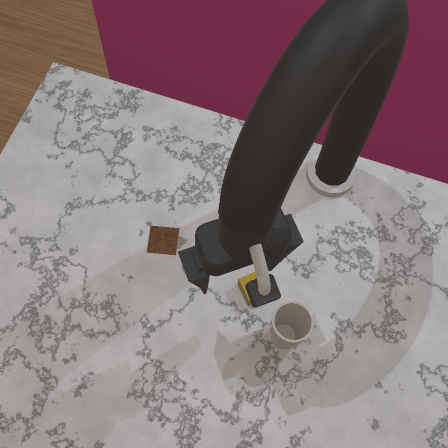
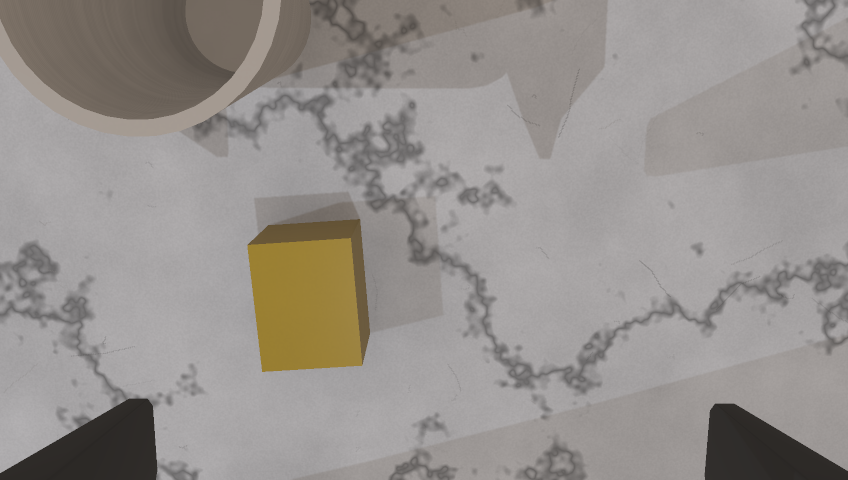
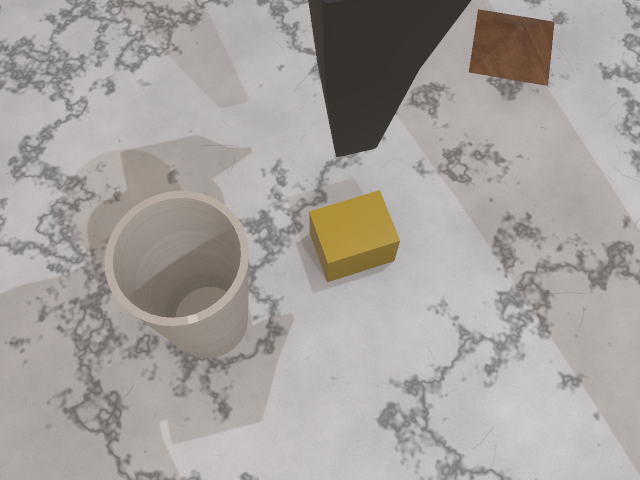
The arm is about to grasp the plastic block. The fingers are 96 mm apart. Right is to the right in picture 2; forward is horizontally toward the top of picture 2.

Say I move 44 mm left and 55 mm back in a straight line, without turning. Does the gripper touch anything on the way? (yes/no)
no
